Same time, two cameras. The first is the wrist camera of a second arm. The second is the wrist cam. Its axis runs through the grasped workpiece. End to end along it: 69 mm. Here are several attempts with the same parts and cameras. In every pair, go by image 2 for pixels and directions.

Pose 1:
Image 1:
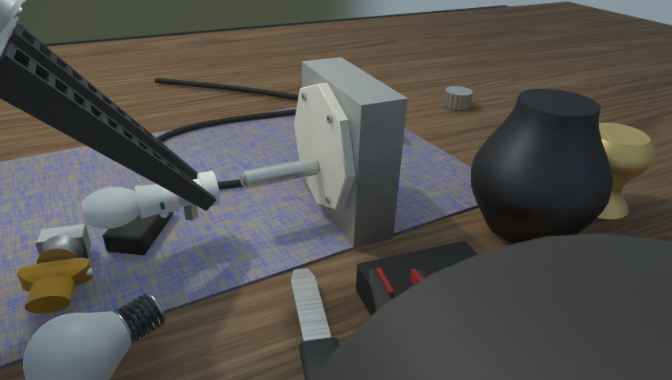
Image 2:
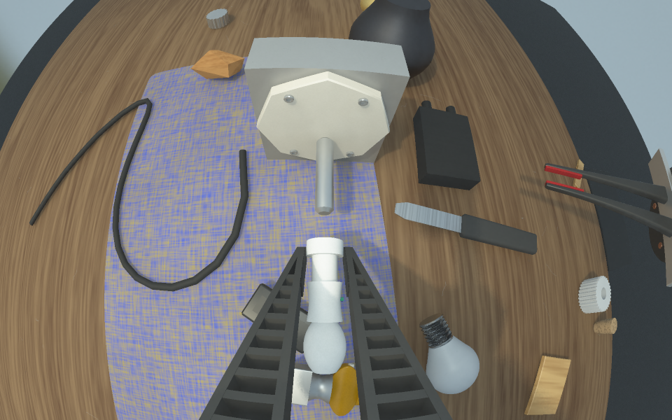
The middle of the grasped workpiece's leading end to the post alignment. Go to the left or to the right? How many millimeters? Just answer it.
0 mm

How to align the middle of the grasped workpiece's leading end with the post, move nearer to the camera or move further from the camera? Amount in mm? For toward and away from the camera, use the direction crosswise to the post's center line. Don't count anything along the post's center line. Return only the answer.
nearer, 1 mm

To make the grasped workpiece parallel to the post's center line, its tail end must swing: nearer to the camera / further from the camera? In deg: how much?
0 degrees

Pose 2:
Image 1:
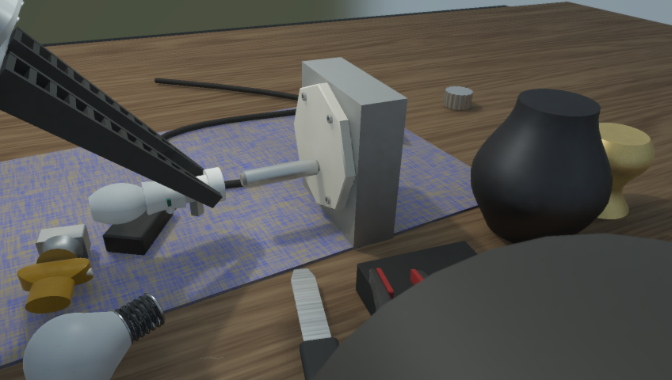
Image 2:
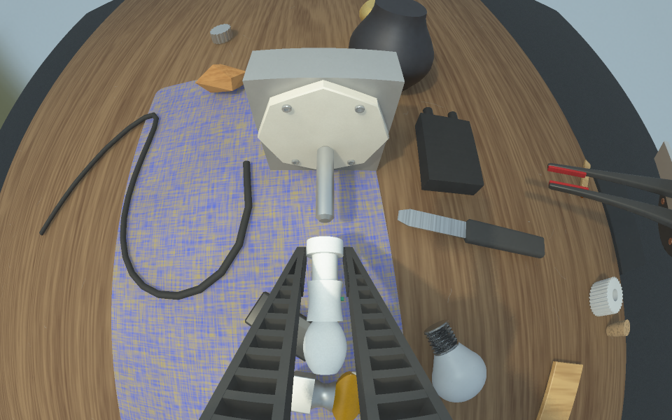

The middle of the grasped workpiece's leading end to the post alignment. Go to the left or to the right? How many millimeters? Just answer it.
0 mm

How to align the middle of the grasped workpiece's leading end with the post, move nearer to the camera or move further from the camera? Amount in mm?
0 mm

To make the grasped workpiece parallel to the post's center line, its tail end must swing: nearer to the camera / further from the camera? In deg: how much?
0 degrees

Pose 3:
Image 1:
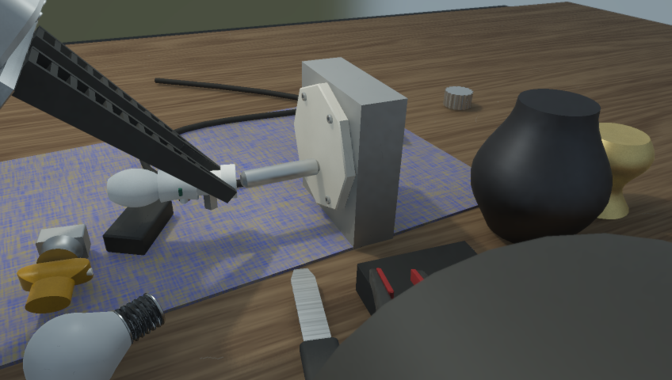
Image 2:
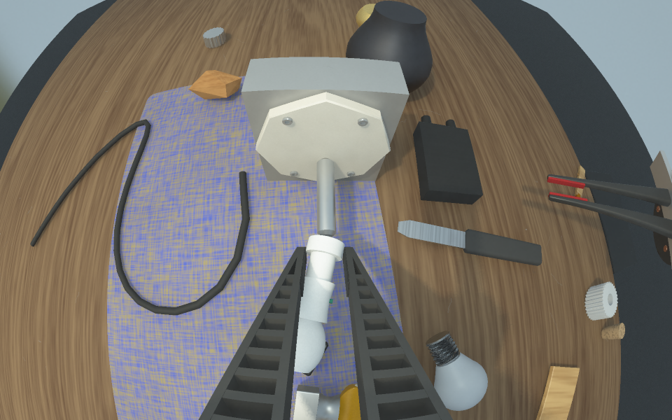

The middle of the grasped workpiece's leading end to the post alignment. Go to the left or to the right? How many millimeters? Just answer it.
0 mm

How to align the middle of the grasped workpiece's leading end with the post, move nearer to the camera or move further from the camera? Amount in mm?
0 mm

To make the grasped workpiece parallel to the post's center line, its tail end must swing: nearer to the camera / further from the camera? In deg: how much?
further, 1 degree

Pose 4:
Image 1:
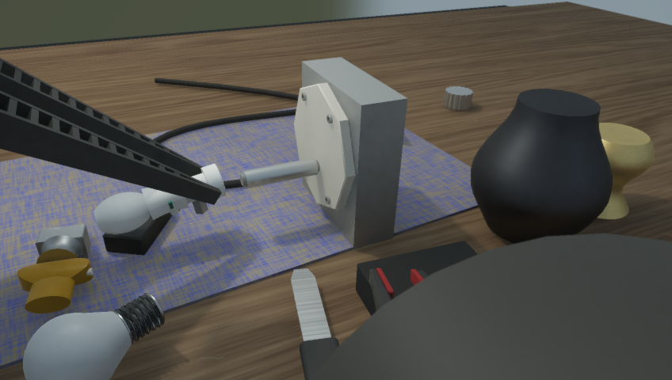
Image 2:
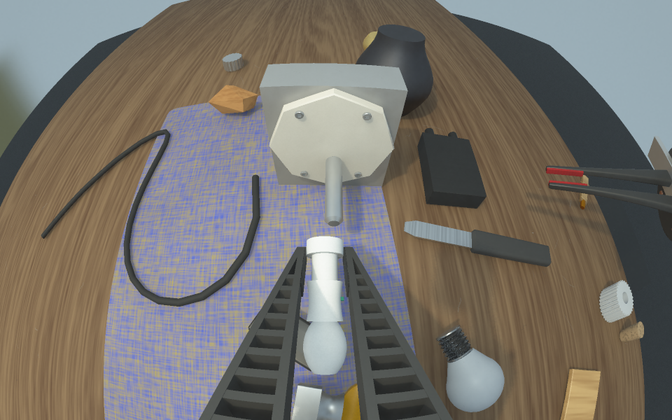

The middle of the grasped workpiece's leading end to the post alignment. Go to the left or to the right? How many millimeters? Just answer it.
right, 5 mm

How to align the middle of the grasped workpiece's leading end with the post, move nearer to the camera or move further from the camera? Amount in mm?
0 mm

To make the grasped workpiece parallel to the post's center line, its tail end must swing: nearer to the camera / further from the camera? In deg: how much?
nearer, 9 degrees

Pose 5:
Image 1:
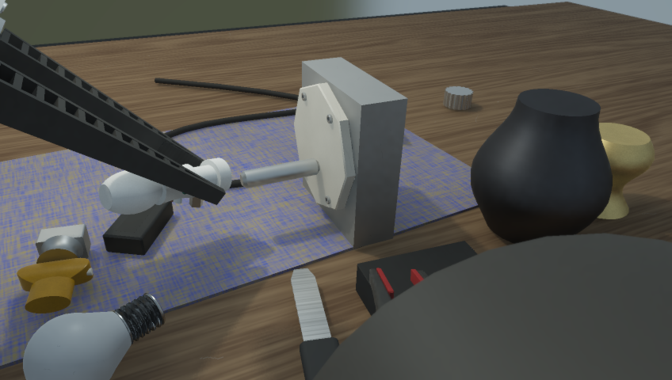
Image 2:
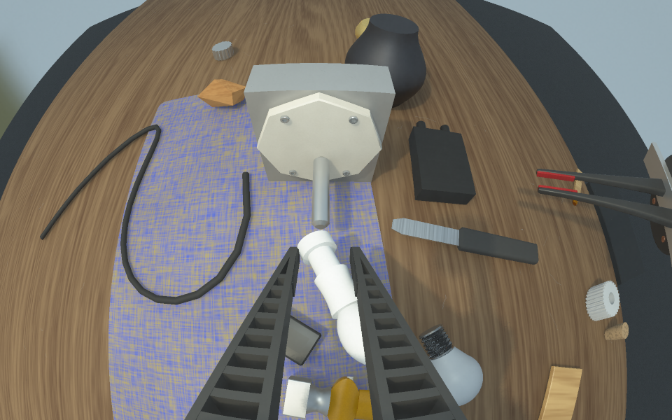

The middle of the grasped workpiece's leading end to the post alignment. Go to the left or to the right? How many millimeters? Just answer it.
right, 4 mm

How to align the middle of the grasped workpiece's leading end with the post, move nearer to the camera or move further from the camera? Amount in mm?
further, 4 mm

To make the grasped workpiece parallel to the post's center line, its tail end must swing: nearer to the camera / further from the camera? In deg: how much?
further, 15 degrees
